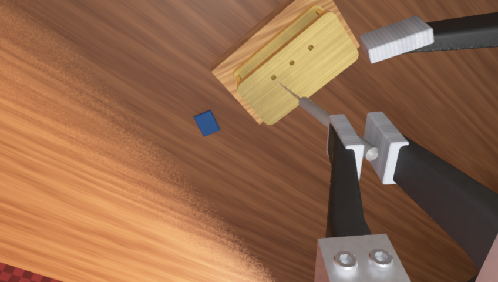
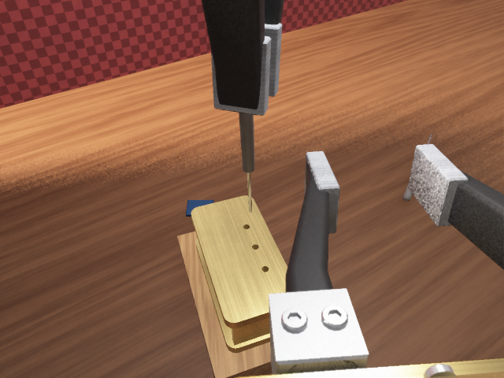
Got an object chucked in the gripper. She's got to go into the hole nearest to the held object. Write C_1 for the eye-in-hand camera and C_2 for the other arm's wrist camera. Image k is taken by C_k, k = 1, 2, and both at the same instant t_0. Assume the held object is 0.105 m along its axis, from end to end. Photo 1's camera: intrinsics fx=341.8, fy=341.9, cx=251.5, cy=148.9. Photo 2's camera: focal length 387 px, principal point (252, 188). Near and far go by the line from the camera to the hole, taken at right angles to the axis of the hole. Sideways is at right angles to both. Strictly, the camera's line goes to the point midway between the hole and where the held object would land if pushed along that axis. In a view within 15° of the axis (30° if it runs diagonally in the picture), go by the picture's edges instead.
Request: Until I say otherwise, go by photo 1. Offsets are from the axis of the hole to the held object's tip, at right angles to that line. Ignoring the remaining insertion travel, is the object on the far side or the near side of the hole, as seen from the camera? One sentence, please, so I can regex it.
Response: It is on the near side.
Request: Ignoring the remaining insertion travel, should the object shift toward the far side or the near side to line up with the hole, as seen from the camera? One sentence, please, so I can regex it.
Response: It should shift toward the far side.
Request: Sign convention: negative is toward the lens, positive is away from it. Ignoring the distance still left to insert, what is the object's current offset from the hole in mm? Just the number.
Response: -2
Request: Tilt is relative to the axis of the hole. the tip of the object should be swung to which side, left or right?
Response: right
